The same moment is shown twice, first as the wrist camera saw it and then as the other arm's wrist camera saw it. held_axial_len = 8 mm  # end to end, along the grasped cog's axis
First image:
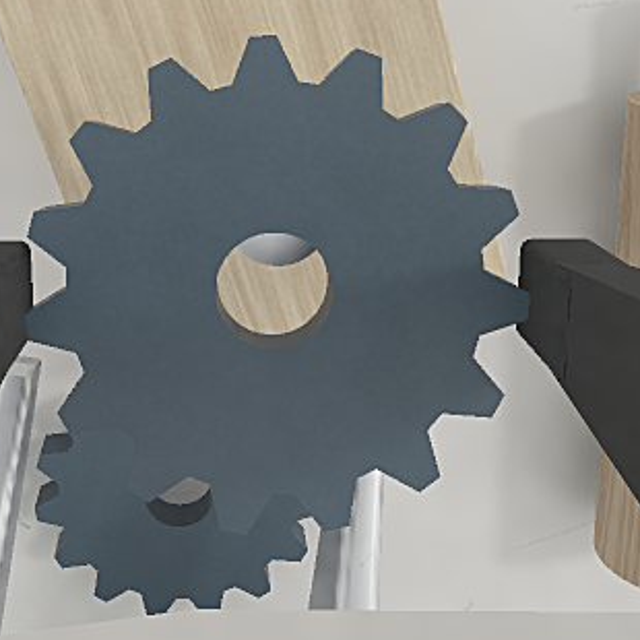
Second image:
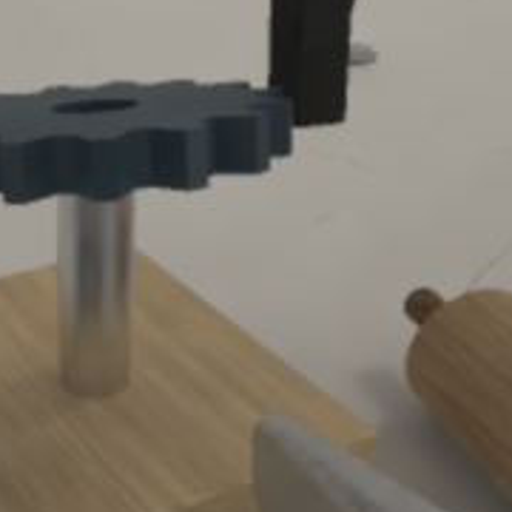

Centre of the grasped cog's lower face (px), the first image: [272, 280]
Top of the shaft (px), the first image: [278, 217]
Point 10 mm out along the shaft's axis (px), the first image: [285, 243]
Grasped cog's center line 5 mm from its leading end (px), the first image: [273, 287]
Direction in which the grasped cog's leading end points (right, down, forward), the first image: [0.03, -0.09, 1.00]
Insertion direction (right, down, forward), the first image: [-0.02, -0.28, 0.96]
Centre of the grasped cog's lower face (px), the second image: [97, 157]
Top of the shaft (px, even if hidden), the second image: [96, 177]
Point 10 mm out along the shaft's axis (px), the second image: [97, 118]
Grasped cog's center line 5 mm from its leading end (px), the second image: [95, 125]
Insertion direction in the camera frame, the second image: [0.01, 0.88, 0.47]
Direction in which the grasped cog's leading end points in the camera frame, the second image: [0.08, 0.95, 0.30]
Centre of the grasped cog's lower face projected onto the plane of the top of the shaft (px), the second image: [97, 193]
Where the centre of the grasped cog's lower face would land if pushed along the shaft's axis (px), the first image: [268, 263]
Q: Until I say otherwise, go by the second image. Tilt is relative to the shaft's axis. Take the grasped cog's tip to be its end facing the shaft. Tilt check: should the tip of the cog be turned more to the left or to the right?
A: left
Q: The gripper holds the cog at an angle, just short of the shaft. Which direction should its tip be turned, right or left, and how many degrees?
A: Left, 5 degrees
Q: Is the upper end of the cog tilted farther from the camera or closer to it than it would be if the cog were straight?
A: farther
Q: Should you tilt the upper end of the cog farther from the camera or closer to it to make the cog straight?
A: closer
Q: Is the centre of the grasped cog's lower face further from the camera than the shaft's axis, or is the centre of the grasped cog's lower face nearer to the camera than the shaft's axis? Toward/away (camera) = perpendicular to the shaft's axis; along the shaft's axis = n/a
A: Nearer
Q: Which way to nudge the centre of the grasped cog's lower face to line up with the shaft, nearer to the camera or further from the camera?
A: Further
